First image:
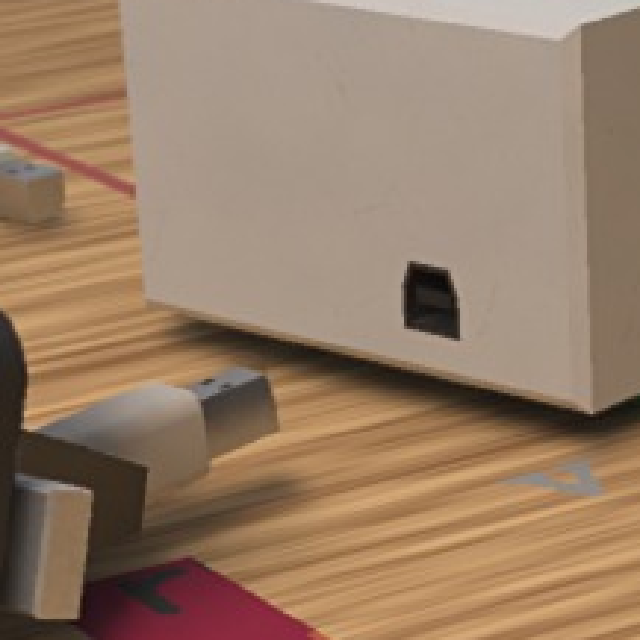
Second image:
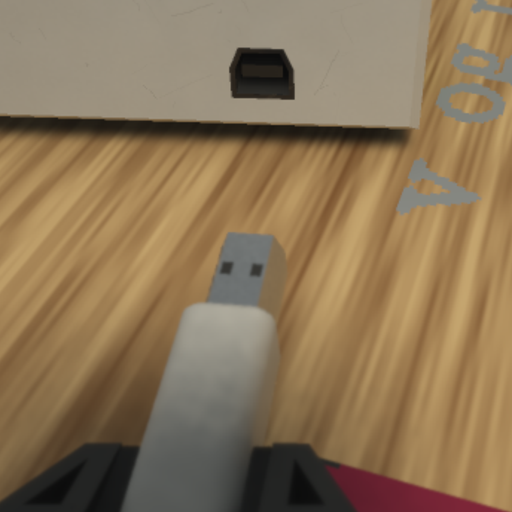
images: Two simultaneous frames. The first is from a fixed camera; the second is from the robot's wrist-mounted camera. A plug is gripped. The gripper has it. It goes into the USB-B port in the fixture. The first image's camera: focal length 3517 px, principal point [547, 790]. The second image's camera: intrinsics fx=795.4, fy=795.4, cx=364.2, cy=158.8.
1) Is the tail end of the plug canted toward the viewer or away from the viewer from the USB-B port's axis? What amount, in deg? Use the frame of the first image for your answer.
6.4° away

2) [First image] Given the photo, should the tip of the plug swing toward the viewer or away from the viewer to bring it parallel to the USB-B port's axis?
Away

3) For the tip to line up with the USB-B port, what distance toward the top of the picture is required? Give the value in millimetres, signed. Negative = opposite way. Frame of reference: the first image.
3.9

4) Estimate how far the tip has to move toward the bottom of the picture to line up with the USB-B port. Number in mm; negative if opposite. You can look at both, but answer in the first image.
-3.9

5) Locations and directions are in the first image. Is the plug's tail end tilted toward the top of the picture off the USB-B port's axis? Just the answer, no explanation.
No

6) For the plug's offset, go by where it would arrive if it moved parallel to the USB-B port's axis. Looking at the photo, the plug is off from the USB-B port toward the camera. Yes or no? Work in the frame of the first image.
Yes

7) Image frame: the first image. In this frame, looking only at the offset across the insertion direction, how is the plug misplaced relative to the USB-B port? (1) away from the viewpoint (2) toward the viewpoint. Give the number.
2
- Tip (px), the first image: [256, 397]
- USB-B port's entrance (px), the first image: [430, 299]
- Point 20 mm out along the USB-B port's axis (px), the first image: [324, 338]
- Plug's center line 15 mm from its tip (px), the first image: [162, 436]
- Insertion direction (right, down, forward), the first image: [0.65, -0.34, 0.68]
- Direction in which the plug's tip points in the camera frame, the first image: [0.71, -0.39, 0.59]
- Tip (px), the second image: [254, 251]
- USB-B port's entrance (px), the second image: [261, 74]
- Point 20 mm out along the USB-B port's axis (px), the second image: [246, 155]
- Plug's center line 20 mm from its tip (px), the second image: [217, 396]
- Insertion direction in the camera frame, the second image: [0.00, -0.64, 0.77]
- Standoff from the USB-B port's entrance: 34.9 mm
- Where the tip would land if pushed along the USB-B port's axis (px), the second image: [278, 91]
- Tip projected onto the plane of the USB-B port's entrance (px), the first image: [445, 326]
